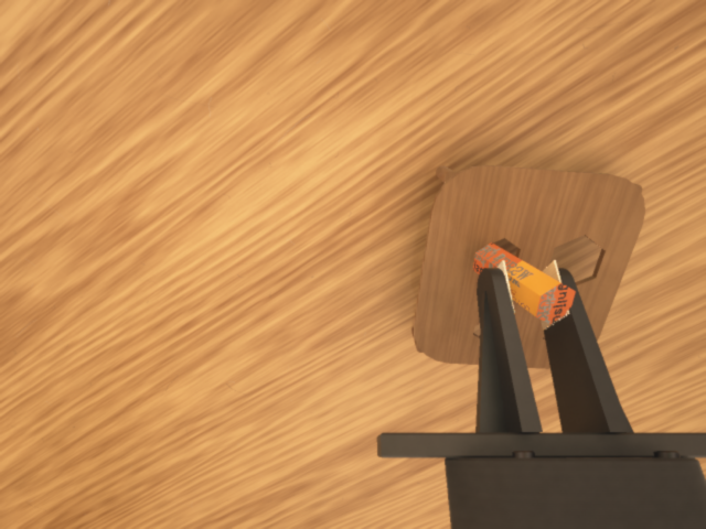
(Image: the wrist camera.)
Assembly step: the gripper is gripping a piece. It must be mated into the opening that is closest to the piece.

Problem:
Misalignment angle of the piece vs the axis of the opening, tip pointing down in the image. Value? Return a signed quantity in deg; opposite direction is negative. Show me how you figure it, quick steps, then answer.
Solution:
Tip at (488, 259)
30 mm back along its center line: (542, 295)
If it were straight, that would be at (520, 295)
The difference has a component of 1.7 px down in the image
At about 2.93 px/mm, that's 1.7 / 2.93 = 0.6 mm
Its rear end leans asin(0.6 / 30) = 1° that way, so its tip points up in the image
Answer: -1
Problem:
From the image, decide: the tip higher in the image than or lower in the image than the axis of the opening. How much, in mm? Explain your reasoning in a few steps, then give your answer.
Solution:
Tip at (488, 259), opening at (499, 258)
Gap along the axis ≈ 1.7 mm
Pushed straight in, it lands at (487, 258)
Its miss has a component of 0.1 px down in the image
Scale that way ≈ 2.44 px/mm
Offset = 0.1 / 2.44 = 0.0 mm
Answer: 0.0 mm
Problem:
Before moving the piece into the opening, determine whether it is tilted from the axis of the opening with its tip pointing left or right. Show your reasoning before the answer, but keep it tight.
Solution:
Tip at (488, 259)
30 mm back along its center line: (542, 295)
If it were straight, that would be at (520, 295)
The difference has a component of 23.5 px right
At about 3.21 px/mm, that's 23.5 / 3.21 = 7.3 mm
Its rear end leans asin(7.3 / 30) = 14° that way, so its tip points left
Answer: left
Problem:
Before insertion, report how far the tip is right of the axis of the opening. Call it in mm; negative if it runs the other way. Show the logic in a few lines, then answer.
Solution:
Tip at (488, 259), opening at (499, 258)
Gap along the axis ≈ 1.7 mm
Pushed straight in, it lands at (487, 258)
Its miss has a component of 12.8 px left
Scale that way ≈ 2.59 px/mm
Offset = 12.8 / 2.59 = 4.9 mm
Answer: -4.9
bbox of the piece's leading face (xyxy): [473, 243, 503, 275]
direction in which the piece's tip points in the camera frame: [-0.24, -0.40, 0.88]
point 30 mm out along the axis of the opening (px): (534, 292)
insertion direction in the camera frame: [0.00, -0.40, 0.92]
